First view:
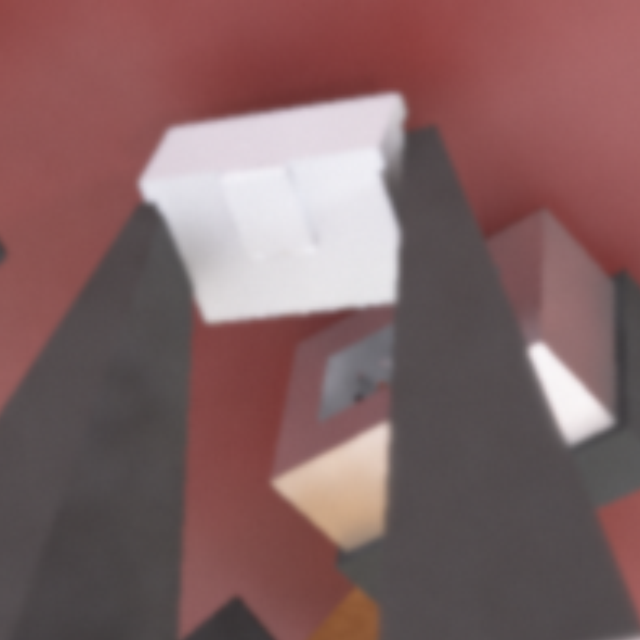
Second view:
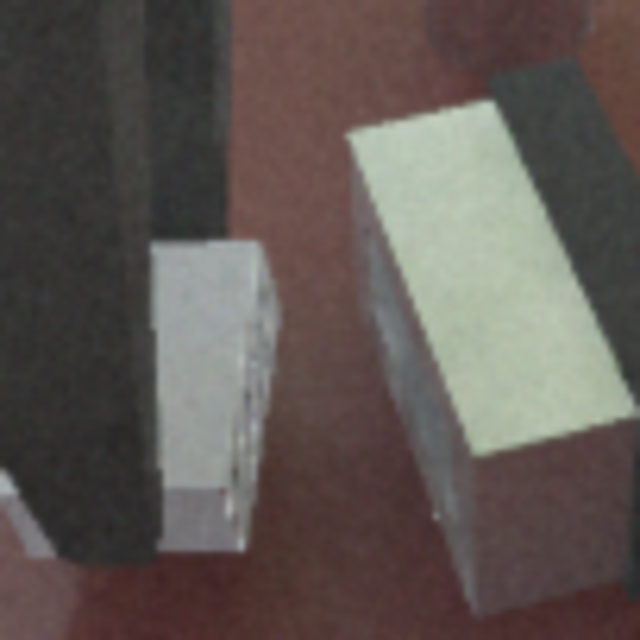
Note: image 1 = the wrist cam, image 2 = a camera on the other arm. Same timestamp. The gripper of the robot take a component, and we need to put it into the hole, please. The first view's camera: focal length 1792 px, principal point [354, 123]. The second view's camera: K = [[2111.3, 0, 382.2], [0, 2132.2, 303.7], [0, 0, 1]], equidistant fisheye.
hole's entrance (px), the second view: [410, 371]
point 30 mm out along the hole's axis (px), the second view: [11, 468]
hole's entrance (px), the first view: [408, 344]
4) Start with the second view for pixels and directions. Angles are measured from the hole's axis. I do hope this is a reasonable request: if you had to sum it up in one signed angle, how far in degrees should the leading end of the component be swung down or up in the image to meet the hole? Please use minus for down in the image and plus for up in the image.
+13°
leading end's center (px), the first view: [323, 284]
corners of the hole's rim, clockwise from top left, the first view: [328, 358], [500, 264], [496, 329], [317, 423]
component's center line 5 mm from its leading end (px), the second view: [186, 394]
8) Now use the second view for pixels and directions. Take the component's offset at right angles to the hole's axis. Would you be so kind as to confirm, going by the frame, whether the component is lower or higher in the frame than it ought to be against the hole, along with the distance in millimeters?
Higher, 1 mm
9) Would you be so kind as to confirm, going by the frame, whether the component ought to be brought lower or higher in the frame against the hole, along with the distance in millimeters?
Lower, 1 mm
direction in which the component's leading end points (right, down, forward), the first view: [0.29, 0.84, 0.46]
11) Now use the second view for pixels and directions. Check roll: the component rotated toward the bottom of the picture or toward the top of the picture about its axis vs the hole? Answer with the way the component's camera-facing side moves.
down
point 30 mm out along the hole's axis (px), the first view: [200, 136]
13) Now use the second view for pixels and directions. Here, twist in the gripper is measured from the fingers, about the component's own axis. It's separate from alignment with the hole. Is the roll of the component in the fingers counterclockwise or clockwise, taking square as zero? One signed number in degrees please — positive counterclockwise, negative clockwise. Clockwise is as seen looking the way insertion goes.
-13
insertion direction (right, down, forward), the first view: [0.63, 0.67, 0.40]
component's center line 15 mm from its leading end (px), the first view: [272, 148]
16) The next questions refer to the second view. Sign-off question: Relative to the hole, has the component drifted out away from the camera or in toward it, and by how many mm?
In toward the camera, 2 mm
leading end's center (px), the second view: [254, 394]
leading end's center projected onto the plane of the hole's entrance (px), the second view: [411, 356]
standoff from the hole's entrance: 12 mm
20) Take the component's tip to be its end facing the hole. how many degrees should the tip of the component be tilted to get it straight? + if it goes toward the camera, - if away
-18°
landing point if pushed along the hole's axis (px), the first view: [402, 362]
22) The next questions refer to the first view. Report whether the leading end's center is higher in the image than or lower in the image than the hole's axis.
lower
